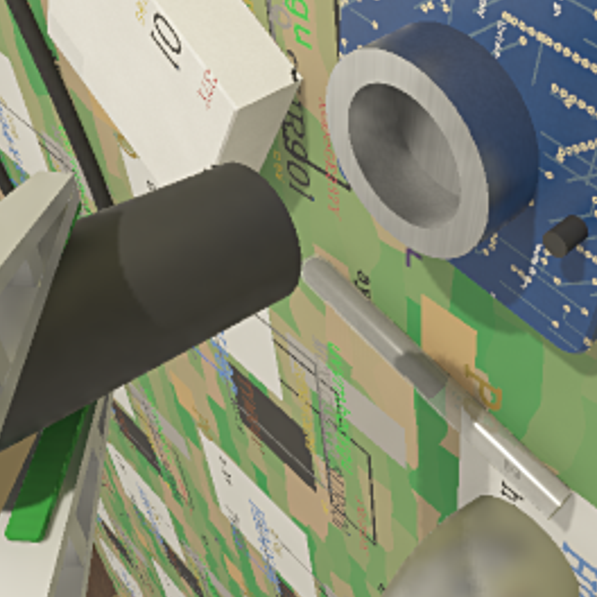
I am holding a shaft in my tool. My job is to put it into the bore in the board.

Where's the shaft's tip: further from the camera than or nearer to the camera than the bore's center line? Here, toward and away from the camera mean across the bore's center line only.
Further
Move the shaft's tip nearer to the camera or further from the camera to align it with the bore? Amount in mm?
3.5 mm nearer
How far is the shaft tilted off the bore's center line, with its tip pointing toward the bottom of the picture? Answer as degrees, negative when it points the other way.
5
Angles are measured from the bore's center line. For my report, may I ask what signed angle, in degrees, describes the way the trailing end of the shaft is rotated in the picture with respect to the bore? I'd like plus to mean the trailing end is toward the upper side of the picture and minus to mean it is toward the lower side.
+5°
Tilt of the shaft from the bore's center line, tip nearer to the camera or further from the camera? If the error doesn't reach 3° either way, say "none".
Further
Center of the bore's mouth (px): (401, 158)
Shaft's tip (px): (251, 232)
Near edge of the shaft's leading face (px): (288, 211)
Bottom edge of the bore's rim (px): (442, 227)
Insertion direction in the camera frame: [0.70, -0.46, 0.54]
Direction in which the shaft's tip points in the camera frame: [0.66, -0.35, 0.67]
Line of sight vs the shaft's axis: 58°
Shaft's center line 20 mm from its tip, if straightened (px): (140, 297)
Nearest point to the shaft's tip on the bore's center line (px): (266, 238)
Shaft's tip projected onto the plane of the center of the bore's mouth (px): (386, 153)
